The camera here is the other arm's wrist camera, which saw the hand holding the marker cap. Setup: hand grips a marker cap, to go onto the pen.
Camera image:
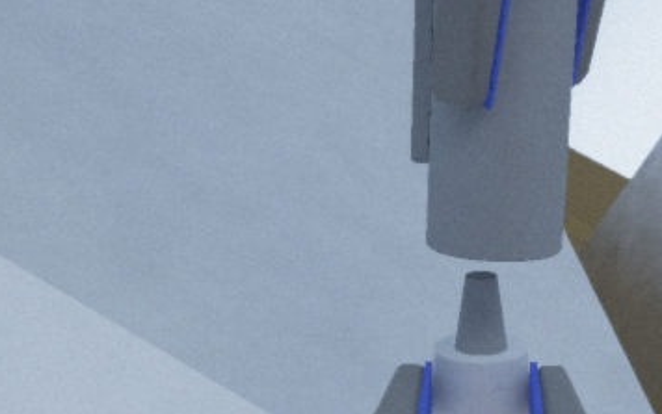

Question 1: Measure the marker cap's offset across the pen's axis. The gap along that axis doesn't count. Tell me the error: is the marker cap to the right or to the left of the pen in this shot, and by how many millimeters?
To the right, 1.8 millimeters

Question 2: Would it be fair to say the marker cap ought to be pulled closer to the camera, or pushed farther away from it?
pushed

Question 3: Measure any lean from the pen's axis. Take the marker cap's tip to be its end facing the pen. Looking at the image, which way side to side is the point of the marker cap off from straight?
Left

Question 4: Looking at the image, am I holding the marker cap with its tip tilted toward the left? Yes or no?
Yes

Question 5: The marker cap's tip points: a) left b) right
a

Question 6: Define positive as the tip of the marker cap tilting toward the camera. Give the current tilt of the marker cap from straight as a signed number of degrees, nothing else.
3.0
